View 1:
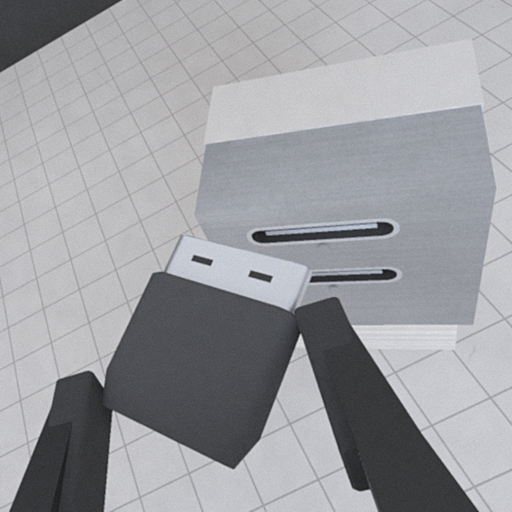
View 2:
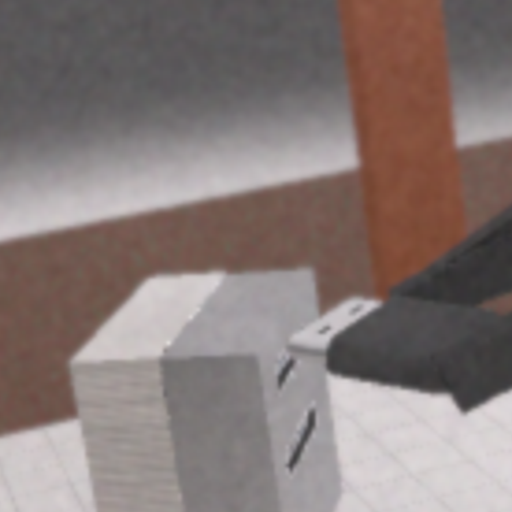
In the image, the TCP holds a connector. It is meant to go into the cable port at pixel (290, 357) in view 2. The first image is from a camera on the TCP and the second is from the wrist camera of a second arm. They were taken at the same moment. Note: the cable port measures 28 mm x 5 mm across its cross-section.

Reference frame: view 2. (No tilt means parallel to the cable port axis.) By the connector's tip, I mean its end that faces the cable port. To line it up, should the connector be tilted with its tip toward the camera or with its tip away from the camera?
Tilt it 16° with its tip toward the camera.

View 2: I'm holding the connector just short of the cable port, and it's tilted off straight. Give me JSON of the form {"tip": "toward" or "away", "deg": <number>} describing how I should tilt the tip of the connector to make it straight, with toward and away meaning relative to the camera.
{"tip": "toward", "deg": 16}

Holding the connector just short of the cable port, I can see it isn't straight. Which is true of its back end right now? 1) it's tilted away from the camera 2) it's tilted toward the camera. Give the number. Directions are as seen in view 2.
2

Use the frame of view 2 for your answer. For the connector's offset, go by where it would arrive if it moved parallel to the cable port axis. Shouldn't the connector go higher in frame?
No

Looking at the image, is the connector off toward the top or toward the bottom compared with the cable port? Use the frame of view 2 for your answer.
It's off toward the top of the image.

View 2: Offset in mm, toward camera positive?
15.2 mm

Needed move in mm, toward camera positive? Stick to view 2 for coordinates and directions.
-15.2 mm

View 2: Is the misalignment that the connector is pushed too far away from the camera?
No

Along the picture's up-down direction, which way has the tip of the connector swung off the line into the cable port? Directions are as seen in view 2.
Upward
